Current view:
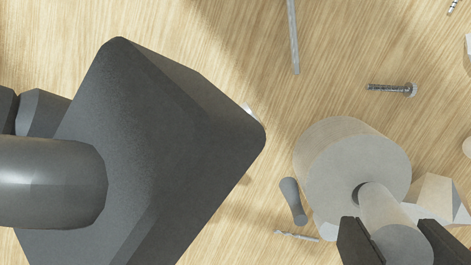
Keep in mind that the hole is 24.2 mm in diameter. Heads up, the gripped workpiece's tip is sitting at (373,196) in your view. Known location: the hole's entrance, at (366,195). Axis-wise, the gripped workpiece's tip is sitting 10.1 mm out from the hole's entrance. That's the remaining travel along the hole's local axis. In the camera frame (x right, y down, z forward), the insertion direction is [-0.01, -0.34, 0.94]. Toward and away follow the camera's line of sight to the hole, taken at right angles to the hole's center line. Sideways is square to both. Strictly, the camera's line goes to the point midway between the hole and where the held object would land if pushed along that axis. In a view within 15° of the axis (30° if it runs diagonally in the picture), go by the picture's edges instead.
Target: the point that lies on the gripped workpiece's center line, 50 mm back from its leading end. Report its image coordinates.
(381,213)
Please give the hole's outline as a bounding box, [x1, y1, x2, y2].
[352, 183, 381, 207]
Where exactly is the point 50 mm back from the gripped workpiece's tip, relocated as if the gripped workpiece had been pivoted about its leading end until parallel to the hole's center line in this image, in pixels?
(413,242)
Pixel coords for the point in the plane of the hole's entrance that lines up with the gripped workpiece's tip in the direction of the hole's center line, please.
(367,189)
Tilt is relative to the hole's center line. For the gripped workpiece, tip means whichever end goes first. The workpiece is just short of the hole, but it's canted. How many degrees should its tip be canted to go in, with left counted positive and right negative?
+4°
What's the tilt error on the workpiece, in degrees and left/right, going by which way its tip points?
4° right
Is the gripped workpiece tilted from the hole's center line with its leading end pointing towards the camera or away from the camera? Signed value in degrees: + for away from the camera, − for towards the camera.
30
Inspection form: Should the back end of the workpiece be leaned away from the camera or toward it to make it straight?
The back end should be leaned 30° away from the camera.
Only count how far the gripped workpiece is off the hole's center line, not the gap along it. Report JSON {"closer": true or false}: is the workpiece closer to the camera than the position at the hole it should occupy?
{"closer": true}
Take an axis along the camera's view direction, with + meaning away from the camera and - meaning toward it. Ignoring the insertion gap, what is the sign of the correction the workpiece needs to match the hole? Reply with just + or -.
+
